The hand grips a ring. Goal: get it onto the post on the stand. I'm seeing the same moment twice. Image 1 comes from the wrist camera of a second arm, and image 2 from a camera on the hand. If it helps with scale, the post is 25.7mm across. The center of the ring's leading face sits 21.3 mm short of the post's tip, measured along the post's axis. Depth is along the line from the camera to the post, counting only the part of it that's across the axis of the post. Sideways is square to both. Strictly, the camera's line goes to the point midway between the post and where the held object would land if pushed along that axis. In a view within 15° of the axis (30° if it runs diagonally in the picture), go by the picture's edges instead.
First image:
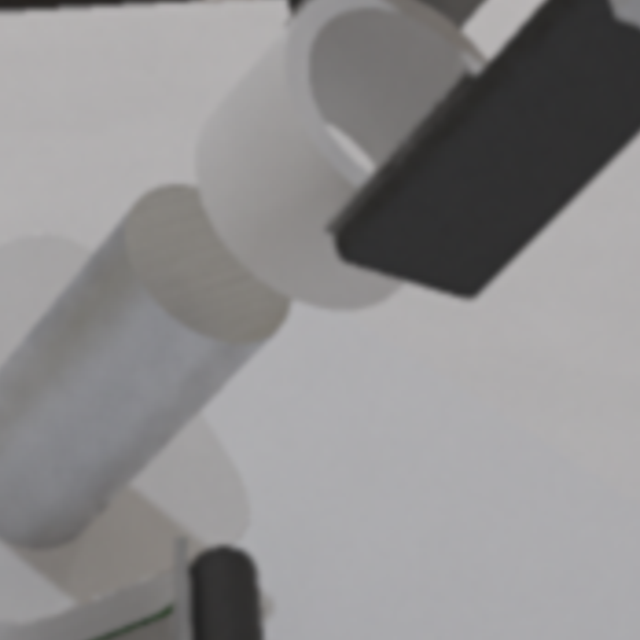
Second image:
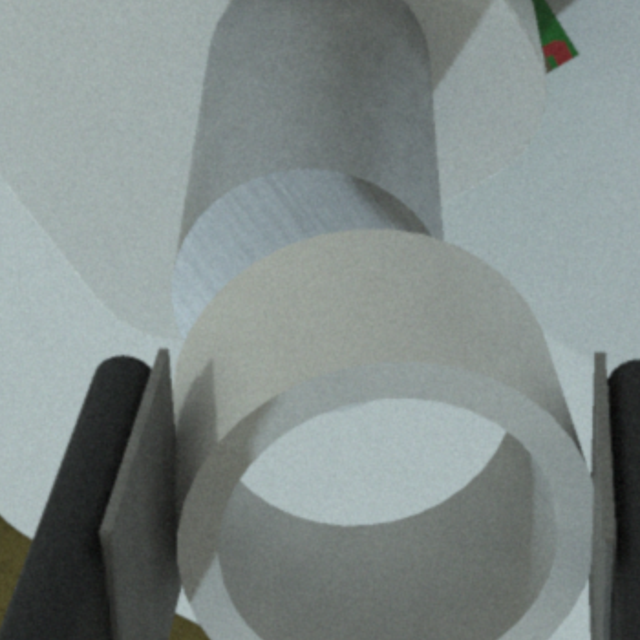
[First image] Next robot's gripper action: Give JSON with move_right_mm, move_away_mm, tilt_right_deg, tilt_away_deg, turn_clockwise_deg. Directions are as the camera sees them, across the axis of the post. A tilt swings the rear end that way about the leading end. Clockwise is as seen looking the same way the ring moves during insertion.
{"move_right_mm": -3.8, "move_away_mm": 3.3, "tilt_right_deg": -2, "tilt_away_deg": 5, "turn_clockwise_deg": 0}
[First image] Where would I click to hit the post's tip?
[209, 262]
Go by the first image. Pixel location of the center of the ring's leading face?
[307, 198]
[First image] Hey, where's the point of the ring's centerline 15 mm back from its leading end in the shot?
[373, 132]
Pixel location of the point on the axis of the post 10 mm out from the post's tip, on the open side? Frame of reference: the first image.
[249, 218]
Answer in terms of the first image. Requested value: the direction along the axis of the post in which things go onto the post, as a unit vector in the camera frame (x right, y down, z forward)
[-0.40, 0.45, 0.79]
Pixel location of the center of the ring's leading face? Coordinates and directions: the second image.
[362, 398]
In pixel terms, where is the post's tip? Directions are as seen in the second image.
[309, 295]
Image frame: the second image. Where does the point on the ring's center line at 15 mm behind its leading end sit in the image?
[380, 496]
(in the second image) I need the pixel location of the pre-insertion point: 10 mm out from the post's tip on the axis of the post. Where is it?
[307, 347]
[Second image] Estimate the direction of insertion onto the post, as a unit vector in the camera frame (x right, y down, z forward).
[0.02, -0.51, 0.86]
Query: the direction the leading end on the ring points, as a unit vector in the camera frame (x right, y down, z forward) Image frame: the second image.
[-0.07, -0.53, 0.84]
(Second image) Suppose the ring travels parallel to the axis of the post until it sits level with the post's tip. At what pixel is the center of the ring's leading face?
[362, 284]
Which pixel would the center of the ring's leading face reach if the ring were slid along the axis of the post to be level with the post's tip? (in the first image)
[219, 294]
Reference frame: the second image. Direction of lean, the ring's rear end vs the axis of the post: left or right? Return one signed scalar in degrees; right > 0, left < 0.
5
